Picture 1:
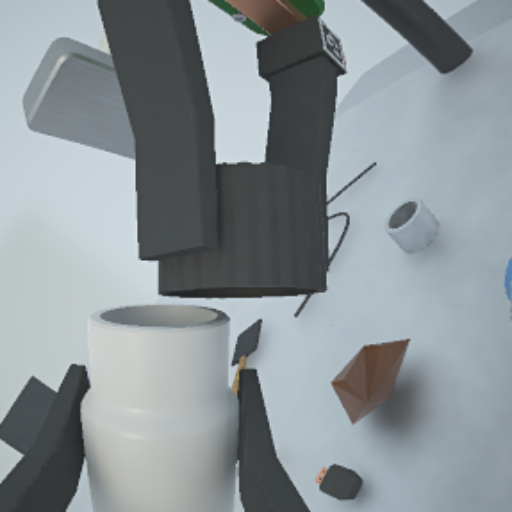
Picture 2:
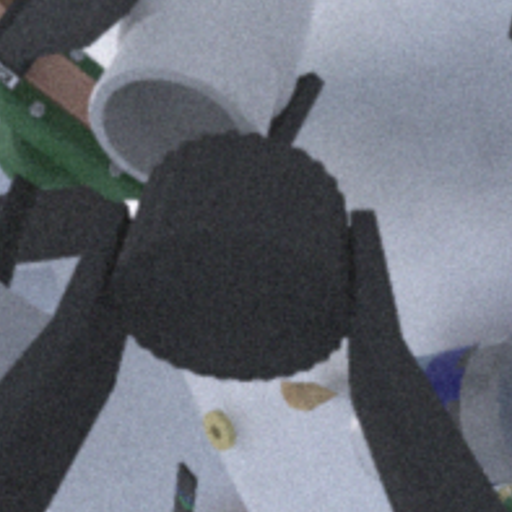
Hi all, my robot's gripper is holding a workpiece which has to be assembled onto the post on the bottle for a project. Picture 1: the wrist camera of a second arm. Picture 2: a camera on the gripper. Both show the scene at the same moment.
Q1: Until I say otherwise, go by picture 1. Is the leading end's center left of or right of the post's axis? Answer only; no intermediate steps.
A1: Right
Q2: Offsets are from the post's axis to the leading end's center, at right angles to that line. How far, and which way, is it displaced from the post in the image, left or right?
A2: 19 mm right
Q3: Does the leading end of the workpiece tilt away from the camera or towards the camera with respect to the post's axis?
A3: Towards
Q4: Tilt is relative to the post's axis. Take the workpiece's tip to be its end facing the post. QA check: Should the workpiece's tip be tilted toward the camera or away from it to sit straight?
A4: The tip should be tilted 11° away from the camera.
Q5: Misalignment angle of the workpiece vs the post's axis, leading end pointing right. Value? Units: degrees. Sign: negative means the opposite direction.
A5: 2
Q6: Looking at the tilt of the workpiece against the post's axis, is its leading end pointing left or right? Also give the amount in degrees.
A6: Right, 2°
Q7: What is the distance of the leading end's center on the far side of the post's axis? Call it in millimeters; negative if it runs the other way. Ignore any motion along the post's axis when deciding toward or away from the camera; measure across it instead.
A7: 0
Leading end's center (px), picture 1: [242, 293]
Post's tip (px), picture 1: [158, 314]
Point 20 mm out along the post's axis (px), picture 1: [158, 228]
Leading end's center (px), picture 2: [243, 216]
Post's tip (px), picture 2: [171, 137]
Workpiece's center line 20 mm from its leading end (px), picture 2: [232, 298]
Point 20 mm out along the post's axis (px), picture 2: [135, 223]
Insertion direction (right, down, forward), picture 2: [0.13, -0.69, 0.71]
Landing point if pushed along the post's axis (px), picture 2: [249, 195]
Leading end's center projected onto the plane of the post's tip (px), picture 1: [241, 315]
